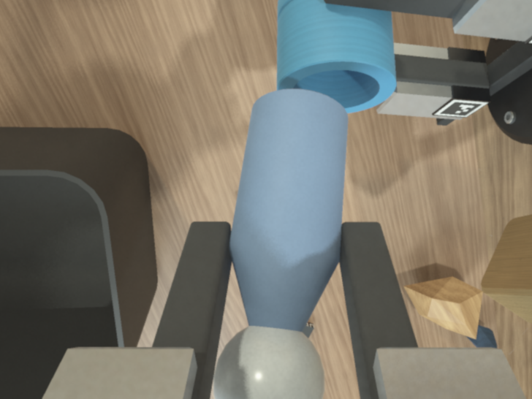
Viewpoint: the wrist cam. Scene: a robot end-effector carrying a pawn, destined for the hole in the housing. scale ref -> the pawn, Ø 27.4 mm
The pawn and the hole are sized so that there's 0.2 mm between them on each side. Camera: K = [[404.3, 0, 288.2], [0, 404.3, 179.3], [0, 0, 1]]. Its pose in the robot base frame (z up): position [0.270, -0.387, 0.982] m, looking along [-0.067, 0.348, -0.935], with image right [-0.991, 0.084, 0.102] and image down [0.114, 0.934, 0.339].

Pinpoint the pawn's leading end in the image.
(299, 116)

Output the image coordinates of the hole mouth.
(335, 91)

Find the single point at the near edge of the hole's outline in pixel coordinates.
(337, 70)

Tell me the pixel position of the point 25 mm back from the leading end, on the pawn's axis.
(290, 198)

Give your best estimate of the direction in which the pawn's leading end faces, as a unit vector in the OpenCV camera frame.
[0.11, -0.92, 0.38]

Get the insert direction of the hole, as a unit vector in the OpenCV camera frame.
[0.00, -0.97, 0.24]

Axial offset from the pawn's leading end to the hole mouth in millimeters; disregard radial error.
14 mm

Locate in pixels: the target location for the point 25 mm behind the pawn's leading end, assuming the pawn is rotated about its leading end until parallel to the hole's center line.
(300, 202)

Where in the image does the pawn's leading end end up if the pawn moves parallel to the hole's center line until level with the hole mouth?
(299, 73)

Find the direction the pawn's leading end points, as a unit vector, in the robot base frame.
[-0.24, -0.72, -0.65]

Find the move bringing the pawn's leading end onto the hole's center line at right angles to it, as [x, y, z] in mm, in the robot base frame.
[-12.2, 7.8, -8.8]

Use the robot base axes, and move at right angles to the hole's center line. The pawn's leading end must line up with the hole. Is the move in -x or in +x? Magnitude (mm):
-x, 12 mm

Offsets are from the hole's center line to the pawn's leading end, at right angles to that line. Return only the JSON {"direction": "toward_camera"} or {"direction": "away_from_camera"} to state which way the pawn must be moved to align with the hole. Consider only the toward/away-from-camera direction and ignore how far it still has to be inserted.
{"direction": "away_from_camera"}

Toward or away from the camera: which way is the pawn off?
Toward the camera

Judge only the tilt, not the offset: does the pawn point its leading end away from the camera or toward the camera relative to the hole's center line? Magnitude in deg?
Away, 8.8°

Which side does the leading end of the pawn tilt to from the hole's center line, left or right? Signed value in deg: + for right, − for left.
5.5

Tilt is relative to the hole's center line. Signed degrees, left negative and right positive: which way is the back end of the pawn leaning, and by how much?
-5.5°
